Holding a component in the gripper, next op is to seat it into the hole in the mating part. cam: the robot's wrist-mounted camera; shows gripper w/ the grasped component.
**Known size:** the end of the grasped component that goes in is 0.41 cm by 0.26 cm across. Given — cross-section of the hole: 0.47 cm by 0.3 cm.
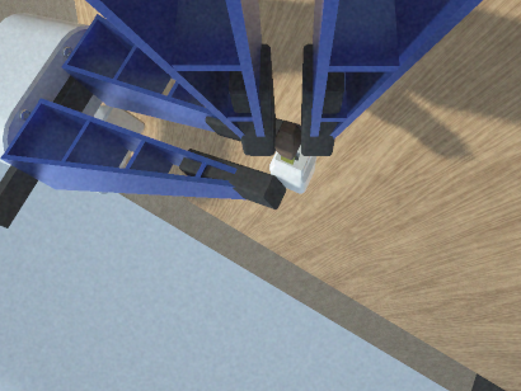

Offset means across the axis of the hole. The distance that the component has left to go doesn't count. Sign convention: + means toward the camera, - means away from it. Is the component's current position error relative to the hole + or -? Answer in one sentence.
The error is +.

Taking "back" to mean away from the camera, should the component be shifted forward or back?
back

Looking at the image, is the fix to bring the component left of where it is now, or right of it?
The fix is to bring it right.

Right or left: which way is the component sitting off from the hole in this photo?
left

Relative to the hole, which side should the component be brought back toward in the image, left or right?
Right

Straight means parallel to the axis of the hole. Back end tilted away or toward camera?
away

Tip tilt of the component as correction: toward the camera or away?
As correction, the tip should be tilted 2° away from the camera.
